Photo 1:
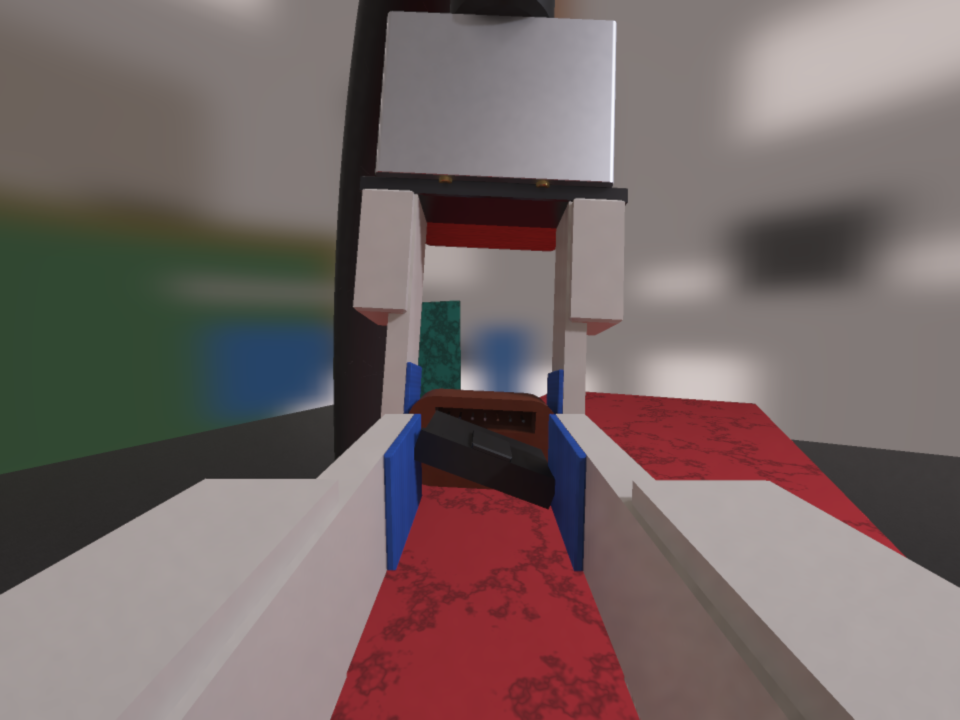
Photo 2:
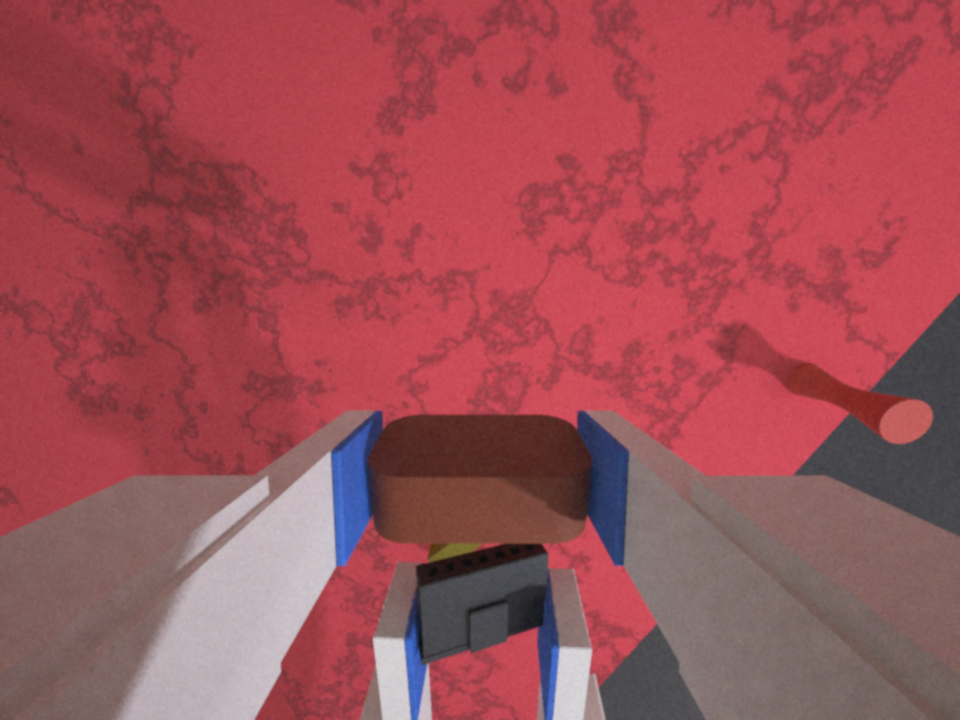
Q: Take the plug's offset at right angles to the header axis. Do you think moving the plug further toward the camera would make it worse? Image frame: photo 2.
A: No
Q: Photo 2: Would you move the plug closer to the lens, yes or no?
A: Yes
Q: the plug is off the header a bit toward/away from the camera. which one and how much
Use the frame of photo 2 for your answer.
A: away, 2.7 mm
